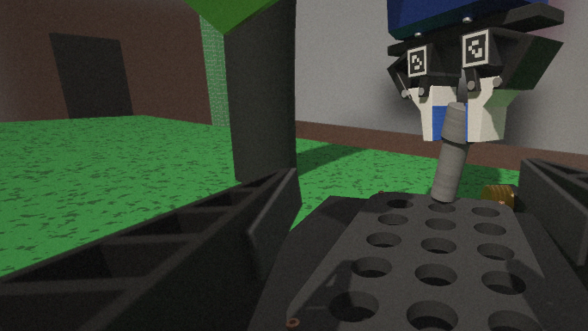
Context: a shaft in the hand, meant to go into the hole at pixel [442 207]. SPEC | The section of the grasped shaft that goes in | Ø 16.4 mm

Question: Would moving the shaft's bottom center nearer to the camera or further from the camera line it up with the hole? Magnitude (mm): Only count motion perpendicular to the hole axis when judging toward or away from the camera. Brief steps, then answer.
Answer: Bottom at (442, 198), hole at (442, 207)
Gap along the axis ≈ 1.5 mm
Pushed straight in, it lands at (441, 200)
Its miss has a component of 7.5 px further from the camera
Scale that way ≈ 0.52 px/mm
Offset = 7.5 / 0.52 = 14.4 mm
=> 14.4 mm nearer

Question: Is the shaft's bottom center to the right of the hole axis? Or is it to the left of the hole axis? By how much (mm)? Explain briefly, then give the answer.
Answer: Bottom at (442, 198), hole at (442, 207)
Gap along the axis ≈ 1.5 mm
Pushed straight in, it lands at (441, 200)
Its miss has a component of 0.7 px to the left
Scale that way ≈ 1.59 px/mm
Offset = 0.7 / 1.59 = 0.4 mm
=> 0.4 mm left

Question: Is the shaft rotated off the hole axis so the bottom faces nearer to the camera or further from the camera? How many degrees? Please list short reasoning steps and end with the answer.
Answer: If it were straight, the shaft would be seen about 72° from end-on
It's seen about 64° from end-on
Its back end leans 72 - 64 = 8° nearer to the camera, so its bottom points further from the camera
=> 8 degrees further
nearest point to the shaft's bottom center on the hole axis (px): (442, 205)
